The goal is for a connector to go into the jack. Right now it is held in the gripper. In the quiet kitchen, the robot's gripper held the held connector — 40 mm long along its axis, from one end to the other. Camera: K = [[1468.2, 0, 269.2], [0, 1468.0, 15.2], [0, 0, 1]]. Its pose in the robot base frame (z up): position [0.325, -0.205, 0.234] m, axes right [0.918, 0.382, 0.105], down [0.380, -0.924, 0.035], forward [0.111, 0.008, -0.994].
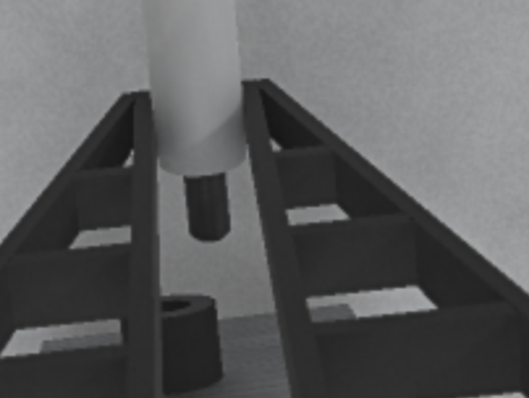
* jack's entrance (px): (167, 306)
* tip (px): (210, 235)
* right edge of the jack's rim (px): (190, 303)
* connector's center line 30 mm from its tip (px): (189, 16)
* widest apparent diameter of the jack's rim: 46 px
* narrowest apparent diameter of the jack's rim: 11 px
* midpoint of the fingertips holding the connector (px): (197, 106)
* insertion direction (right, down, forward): [0.10, 0.99, 0.05]
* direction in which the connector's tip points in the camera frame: [0.08, 0.95, 0.30]
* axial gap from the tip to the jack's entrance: 8.5 mm
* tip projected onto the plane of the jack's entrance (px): (217, 299)
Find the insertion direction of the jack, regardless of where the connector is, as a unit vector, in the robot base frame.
[0.47, -0.88, 0.00]
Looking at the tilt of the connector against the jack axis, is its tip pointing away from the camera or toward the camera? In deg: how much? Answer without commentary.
away, 15°
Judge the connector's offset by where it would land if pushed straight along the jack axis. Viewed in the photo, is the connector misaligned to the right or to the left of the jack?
Right
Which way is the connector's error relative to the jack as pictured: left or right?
Right
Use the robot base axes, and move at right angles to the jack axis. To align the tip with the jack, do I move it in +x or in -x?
-x
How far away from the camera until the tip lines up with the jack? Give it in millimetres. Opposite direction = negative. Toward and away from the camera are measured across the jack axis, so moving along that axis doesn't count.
-0.6
